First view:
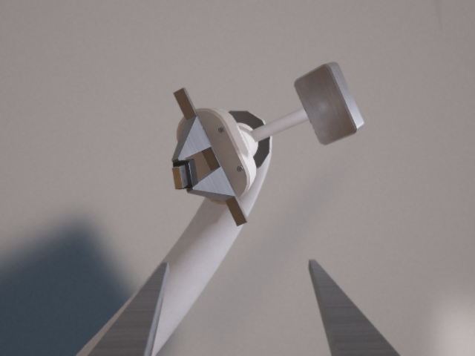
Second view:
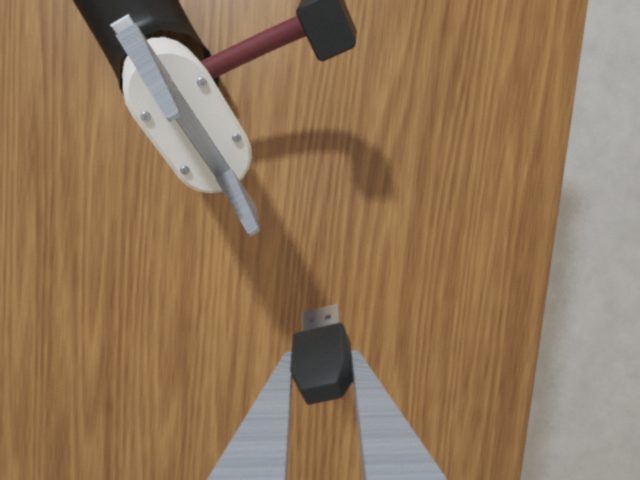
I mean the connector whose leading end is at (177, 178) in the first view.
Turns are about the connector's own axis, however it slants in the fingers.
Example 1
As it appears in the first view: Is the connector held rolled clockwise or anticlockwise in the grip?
clockwise
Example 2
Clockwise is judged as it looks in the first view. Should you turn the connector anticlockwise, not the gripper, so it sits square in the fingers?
yes
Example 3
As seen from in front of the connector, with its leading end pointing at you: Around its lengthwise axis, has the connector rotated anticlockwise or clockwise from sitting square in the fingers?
clockwise
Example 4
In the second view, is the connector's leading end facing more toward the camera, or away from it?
away
